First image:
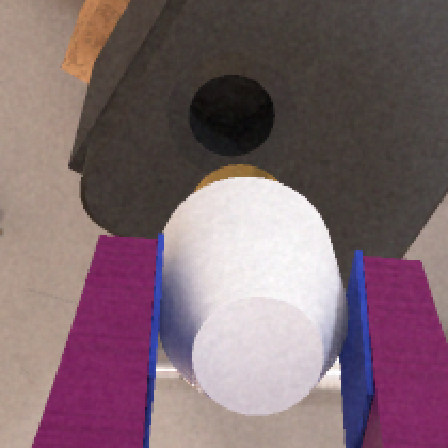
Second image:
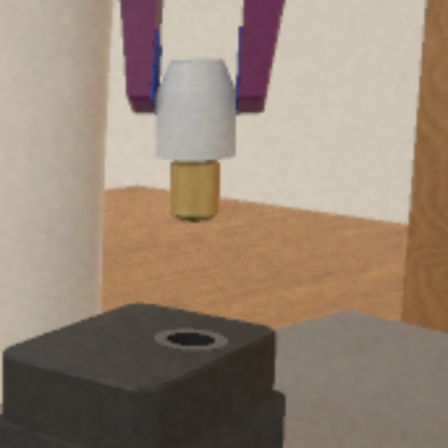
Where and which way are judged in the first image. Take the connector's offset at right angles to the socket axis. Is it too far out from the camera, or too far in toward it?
Too far out from the camera, 1 mm.
